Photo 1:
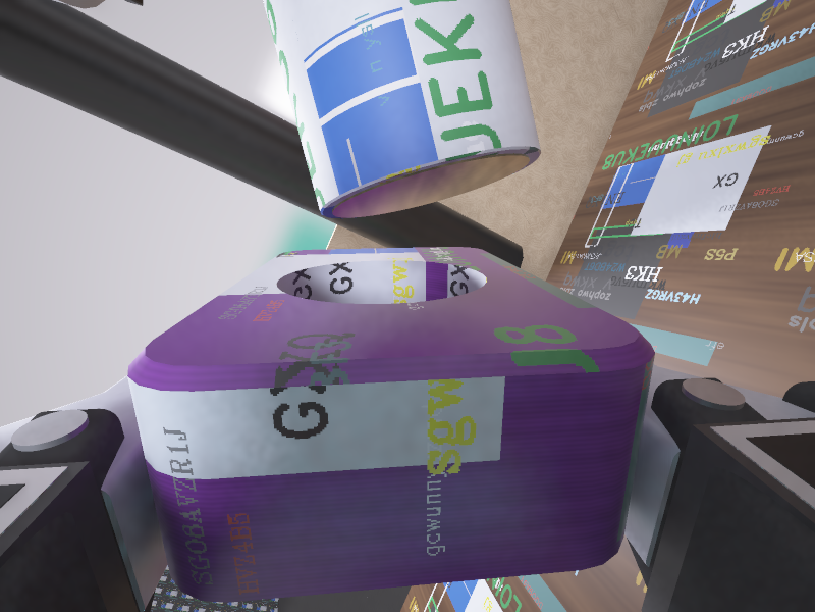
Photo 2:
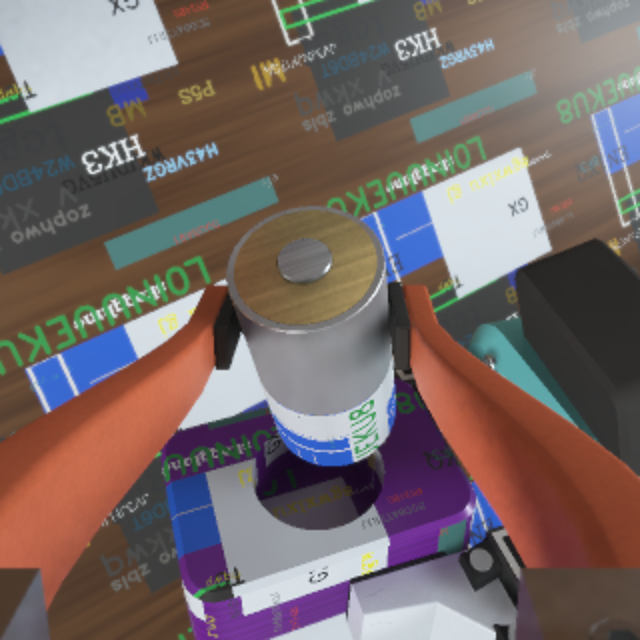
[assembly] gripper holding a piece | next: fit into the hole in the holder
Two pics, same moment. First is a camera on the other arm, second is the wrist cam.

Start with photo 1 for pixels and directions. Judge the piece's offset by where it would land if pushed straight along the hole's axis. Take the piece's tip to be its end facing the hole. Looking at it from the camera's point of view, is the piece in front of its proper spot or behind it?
front
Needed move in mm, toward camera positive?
-5 mm
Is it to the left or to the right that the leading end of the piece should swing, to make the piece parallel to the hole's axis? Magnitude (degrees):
Left, 14°
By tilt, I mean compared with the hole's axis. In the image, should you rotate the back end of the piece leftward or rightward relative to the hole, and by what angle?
Rightward, 14°
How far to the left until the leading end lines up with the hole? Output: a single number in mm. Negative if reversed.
+6
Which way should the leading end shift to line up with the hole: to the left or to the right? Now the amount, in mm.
Left, 6 mm
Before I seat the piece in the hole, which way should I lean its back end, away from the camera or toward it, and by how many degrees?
Toward the camera, by 9 degrees.
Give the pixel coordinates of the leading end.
x=429, y=191
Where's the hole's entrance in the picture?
x=383, y=276
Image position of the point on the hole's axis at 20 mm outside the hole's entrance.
x=379, y=120
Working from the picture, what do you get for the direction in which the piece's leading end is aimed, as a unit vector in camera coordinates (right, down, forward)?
[0.25, 0.96, 0.11]
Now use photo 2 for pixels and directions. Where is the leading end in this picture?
x=335, y=407
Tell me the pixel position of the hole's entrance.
x=318, y=470
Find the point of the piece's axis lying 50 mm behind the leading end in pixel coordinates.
x=305, y=263
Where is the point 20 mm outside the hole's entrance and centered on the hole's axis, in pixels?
x=316, y=404
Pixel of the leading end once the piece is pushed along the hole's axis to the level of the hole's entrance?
x=335, y=443
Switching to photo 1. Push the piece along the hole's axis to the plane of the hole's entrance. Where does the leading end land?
x=428, y=284
